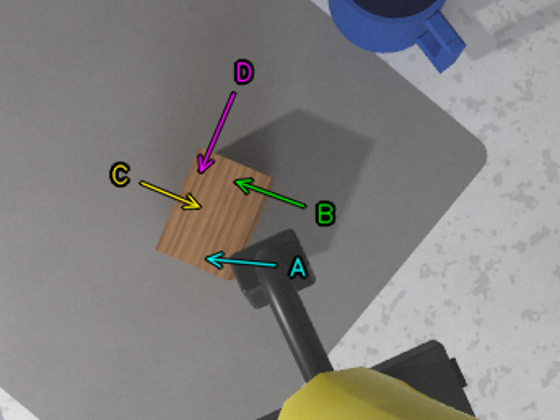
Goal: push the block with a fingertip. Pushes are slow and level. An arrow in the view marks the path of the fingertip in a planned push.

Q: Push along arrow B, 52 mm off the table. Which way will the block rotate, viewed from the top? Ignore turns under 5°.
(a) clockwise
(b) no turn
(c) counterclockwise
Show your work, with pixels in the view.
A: The push goes from [304, 206] to [237, 181].
In the view, it goes mostly left.
The center of mass is at [216, 215].
The push's line passes above the center of mass.
Pushing left, above the center of mass, turns it counterclockwise.
Answer: c
